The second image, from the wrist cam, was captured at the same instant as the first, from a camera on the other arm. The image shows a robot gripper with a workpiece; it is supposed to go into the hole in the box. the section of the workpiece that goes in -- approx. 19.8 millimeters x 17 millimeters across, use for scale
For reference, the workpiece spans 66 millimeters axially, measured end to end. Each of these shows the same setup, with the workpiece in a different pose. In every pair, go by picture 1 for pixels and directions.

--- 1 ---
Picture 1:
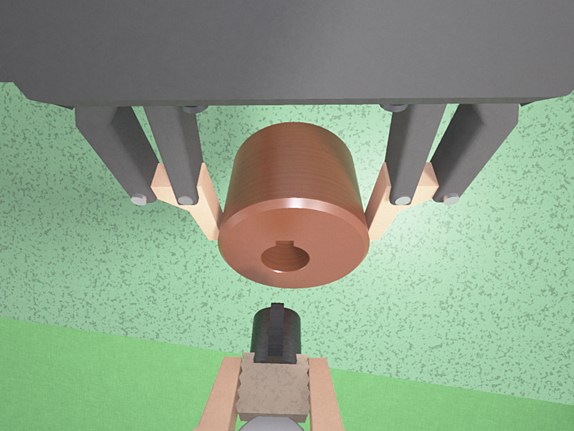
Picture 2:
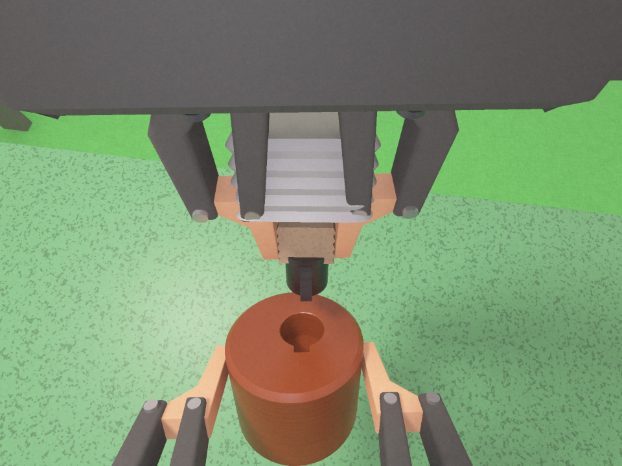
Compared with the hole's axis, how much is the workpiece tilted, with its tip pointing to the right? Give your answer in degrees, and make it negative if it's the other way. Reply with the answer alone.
0

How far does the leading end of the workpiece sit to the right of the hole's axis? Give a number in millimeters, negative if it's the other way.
-2.3

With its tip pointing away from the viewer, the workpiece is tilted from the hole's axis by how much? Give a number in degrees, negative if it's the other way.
4

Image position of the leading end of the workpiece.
[277, 317]

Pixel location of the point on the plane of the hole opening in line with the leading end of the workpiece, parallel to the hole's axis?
[279, 266]

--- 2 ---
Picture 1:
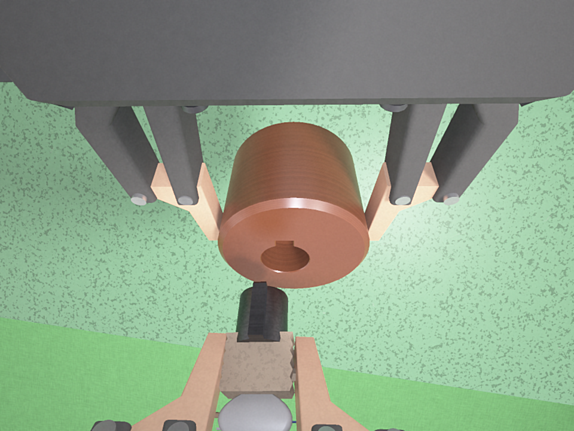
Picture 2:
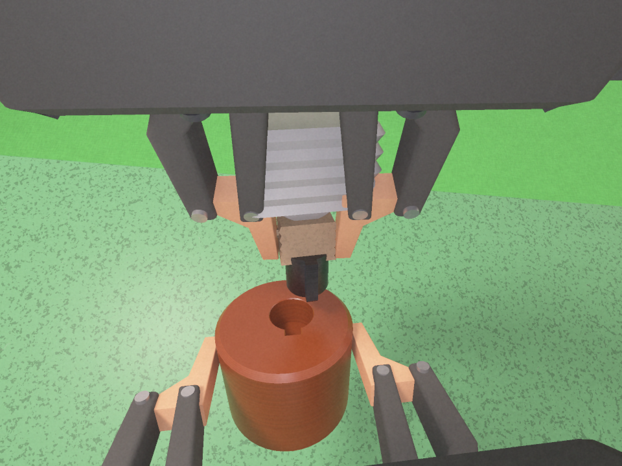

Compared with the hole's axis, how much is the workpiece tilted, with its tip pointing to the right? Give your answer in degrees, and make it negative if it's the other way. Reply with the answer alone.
0

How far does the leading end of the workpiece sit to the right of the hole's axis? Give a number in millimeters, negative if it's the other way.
-7.1

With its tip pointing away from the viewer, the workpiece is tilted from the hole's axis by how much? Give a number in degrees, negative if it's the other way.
1

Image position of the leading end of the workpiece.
[264, 296]

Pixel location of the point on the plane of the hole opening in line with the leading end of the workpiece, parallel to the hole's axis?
[266, 257]
